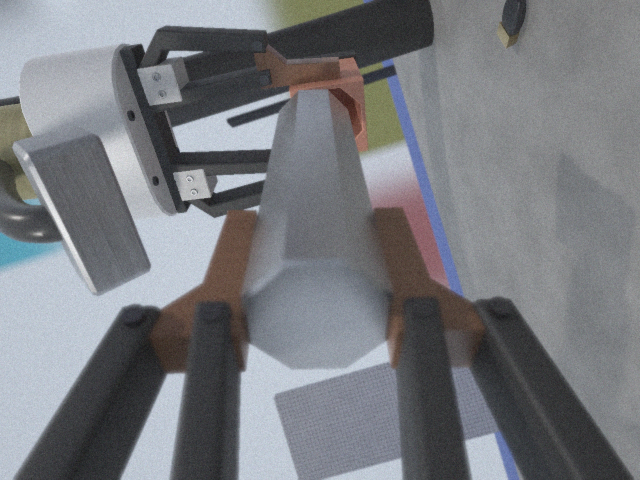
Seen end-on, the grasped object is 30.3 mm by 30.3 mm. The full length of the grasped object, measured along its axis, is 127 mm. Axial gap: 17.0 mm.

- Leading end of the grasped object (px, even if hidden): [313, 123]
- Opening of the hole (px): [330, 121]
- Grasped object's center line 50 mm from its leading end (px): [314, 168]
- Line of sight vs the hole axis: 17.8°
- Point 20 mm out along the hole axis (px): [332, 135]
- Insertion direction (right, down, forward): [-0.02, -0.55, 0.83]
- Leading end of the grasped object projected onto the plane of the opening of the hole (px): [313, 112]
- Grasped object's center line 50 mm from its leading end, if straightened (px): [314, 168]
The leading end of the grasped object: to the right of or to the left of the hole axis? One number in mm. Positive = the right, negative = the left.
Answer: -7.8
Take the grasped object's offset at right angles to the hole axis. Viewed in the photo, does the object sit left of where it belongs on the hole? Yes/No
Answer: Yes
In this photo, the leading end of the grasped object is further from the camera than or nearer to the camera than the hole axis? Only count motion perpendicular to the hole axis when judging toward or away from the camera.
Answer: Nearer
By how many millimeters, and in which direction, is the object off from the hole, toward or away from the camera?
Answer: 5.1 mm toward the camera
